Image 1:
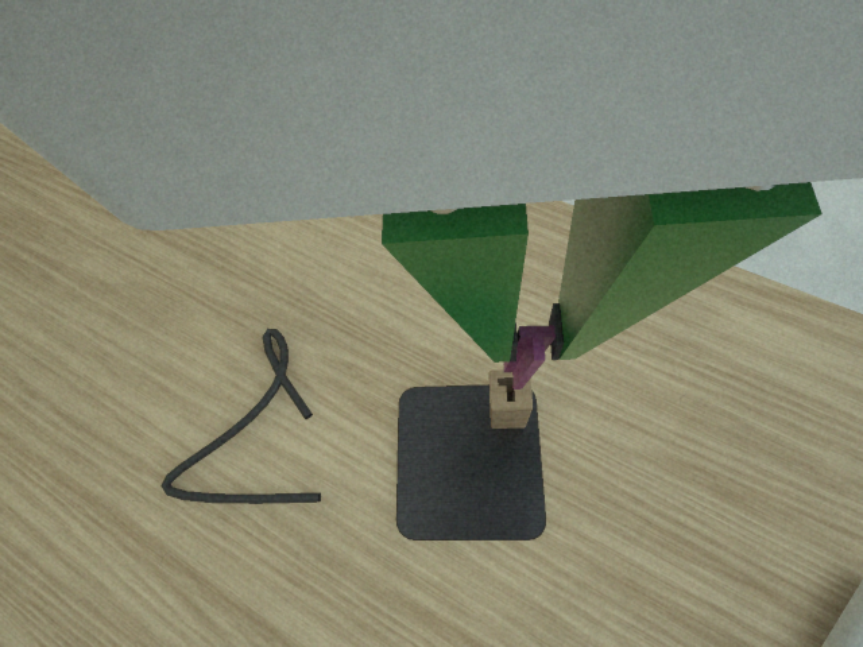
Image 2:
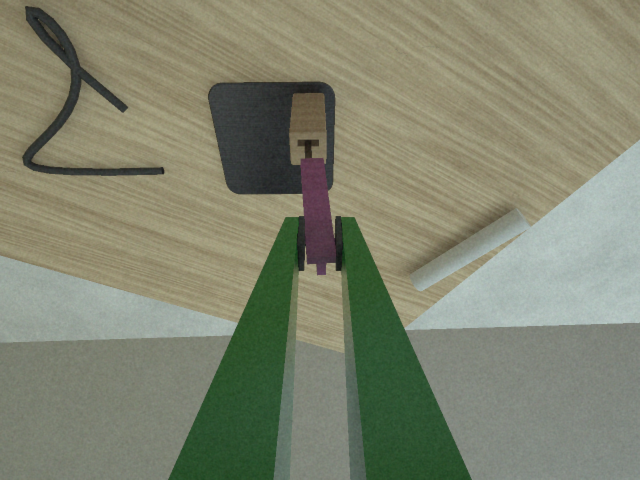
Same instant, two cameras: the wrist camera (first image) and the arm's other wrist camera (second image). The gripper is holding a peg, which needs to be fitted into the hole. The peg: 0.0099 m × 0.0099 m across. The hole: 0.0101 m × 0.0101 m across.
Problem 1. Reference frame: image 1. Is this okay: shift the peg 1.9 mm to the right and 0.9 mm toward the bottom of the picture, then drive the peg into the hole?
No. That move goes the wrong way. Tilt the peg's back end 3° to the left and 5° toward the top of the picture, pivoting on its tip. Shift the peg 1.9 mm to the left and 0.9 mm toward the bottom of the picture. Then guide it straight in.
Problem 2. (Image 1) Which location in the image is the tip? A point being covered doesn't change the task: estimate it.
[516, 376]
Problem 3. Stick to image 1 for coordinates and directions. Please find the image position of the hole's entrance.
[510, 389]
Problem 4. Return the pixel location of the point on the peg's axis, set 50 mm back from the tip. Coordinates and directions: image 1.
[536, 346]
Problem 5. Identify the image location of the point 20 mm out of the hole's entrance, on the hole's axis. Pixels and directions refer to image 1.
[512, 376]
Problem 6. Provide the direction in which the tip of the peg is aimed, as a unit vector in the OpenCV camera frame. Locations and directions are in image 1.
[0.05, 0.27, 0.96]
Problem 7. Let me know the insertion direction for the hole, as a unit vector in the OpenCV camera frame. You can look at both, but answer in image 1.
[0.11, 0.36, 0.93]
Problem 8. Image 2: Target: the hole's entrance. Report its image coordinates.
[308, 149]
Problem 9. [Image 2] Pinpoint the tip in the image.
[312, 167]
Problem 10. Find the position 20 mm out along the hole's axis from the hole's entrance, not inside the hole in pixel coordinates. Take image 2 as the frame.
[307, 172]
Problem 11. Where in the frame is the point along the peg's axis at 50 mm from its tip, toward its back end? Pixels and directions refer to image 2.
[320, 257]
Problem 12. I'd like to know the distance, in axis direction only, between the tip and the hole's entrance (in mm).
17.2 mm
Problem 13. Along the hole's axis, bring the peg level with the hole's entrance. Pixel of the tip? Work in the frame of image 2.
[312, 147]
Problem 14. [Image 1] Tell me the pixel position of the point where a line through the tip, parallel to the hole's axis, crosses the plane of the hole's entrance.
[515, 387]
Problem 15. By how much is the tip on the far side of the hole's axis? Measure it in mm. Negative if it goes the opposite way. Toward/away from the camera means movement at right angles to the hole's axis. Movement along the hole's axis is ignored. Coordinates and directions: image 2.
-0.9
